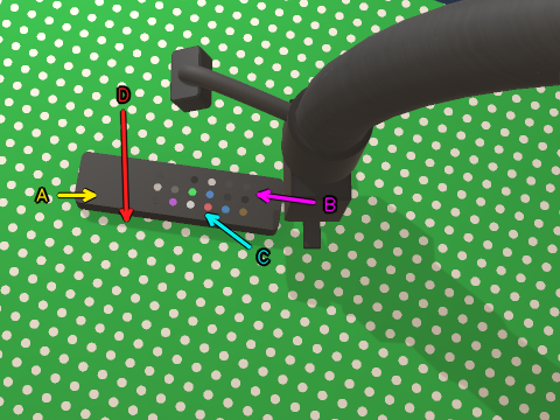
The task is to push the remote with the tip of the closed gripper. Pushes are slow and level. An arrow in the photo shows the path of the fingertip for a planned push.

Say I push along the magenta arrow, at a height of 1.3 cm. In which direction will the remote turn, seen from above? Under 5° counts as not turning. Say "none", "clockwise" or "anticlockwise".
none
